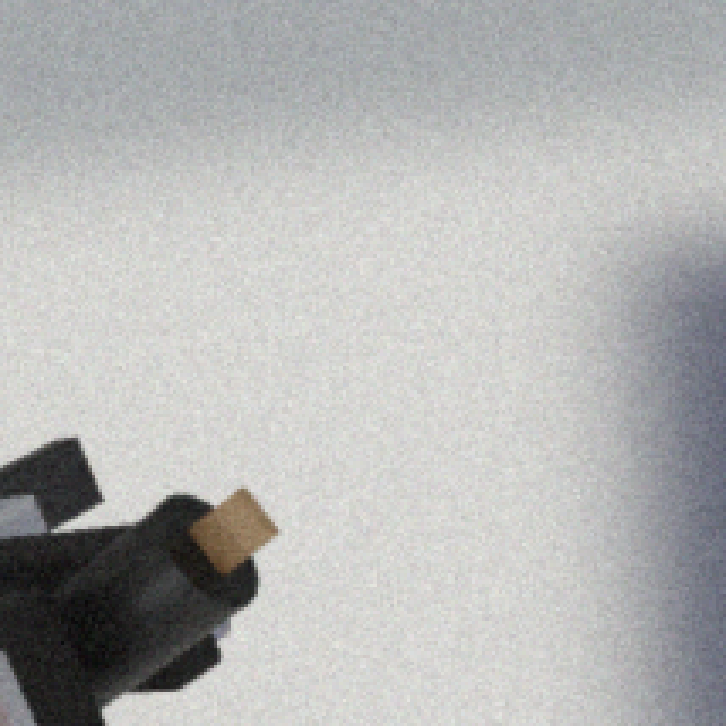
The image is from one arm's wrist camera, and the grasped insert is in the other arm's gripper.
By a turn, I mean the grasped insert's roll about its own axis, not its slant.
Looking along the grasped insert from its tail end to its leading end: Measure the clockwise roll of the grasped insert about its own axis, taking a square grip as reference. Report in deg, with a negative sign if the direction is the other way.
5
